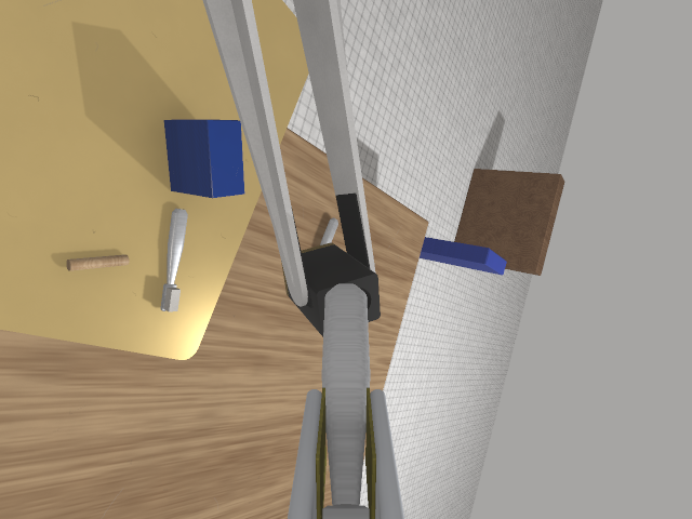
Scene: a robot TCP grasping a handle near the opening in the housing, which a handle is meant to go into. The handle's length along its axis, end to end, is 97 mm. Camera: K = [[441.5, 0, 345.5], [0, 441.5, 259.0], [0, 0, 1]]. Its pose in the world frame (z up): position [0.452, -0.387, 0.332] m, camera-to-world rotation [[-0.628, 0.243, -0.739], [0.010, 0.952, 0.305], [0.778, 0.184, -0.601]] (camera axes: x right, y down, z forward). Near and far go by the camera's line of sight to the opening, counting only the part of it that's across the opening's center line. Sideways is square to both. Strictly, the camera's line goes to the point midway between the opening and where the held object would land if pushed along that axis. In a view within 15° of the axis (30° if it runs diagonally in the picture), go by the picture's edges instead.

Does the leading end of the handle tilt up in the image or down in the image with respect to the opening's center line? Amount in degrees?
Up, 34.6 degrees

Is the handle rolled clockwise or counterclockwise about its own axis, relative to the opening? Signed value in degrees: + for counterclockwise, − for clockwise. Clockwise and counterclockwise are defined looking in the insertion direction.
0.0

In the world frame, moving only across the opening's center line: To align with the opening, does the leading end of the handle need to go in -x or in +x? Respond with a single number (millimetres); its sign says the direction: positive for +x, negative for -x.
-3.7

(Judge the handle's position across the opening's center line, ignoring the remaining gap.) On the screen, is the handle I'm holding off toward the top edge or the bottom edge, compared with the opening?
top

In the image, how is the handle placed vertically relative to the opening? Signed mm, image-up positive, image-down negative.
+3.5 mm

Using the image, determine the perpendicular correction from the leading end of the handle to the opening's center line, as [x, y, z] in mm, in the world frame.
[-3.7, 9.0, 1.0]

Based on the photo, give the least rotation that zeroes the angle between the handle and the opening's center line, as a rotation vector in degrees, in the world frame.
[23, -25, -8]

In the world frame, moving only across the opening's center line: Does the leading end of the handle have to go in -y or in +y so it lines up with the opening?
+y

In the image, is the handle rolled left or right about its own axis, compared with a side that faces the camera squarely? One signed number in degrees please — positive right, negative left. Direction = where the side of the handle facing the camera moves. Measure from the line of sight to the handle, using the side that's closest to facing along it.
0.0

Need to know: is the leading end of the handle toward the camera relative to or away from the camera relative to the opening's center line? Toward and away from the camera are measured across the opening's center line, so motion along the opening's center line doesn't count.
Toward
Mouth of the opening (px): [350, 305]
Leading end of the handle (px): [345, 289]
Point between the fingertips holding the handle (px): [345, 425]
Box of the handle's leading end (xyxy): [333, 283, 358, 294]
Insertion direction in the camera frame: [-0.45, -0.33, 0.83]
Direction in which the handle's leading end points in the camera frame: [0.00, -0.70, 0.71]
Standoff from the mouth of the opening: 3.4 mm
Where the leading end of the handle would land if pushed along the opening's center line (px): [341, 285]
